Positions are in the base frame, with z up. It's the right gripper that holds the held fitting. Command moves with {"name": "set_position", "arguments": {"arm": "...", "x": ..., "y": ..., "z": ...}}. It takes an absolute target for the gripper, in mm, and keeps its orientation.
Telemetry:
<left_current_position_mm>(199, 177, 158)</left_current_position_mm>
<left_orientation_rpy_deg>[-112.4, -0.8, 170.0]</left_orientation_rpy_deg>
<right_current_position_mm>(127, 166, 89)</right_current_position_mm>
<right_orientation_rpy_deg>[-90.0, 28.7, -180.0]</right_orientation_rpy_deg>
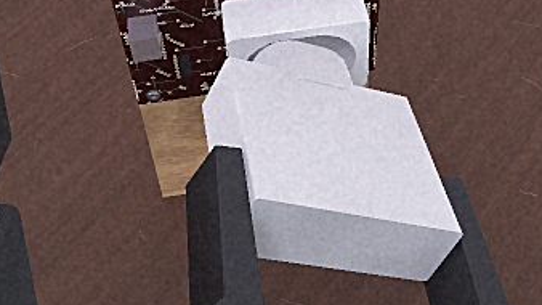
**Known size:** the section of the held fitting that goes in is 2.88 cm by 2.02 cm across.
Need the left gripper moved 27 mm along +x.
{"name": "set_position", "arguments": {"arm": "left", "x": 226, "y": 177, "z": 158}}
